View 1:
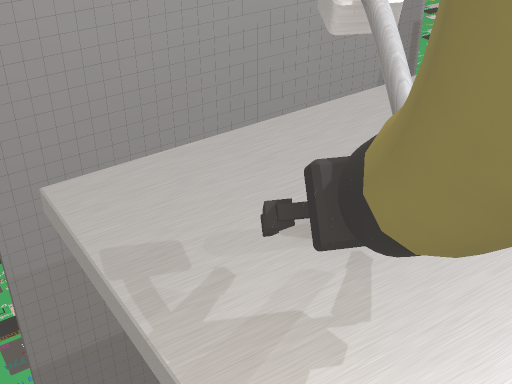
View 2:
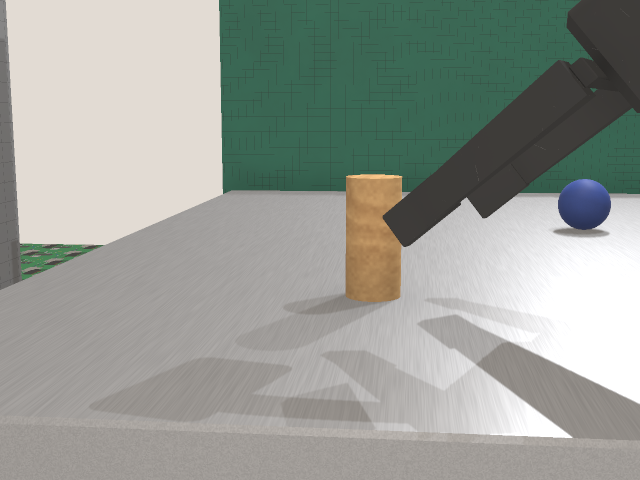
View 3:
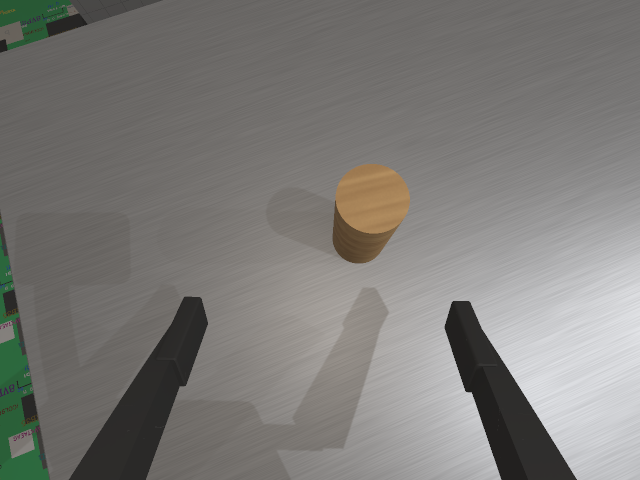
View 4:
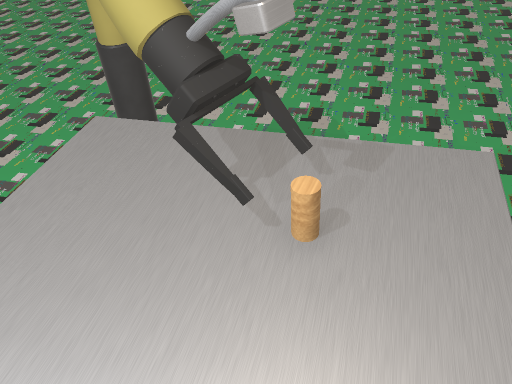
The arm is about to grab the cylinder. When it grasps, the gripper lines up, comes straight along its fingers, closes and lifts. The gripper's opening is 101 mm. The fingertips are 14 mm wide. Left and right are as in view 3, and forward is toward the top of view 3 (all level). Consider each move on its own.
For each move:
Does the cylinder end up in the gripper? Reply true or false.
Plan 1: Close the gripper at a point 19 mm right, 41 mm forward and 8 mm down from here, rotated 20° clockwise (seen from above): true
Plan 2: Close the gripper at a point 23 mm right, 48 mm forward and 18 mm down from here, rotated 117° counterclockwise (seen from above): true
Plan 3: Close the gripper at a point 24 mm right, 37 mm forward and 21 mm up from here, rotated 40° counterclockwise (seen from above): false
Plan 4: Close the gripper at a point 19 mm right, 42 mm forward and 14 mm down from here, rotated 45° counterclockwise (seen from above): true
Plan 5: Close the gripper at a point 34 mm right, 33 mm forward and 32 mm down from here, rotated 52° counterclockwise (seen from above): false
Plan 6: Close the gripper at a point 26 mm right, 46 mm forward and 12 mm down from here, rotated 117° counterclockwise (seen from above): true
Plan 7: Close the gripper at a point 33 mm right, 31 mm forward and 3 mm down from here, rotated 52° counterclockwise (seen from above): false
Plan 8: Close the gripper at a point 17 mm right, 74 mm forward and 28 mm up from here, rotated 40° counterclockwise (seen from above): false
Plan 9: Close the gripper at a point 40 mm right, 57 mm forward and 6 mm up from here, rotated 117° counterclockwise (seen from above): false
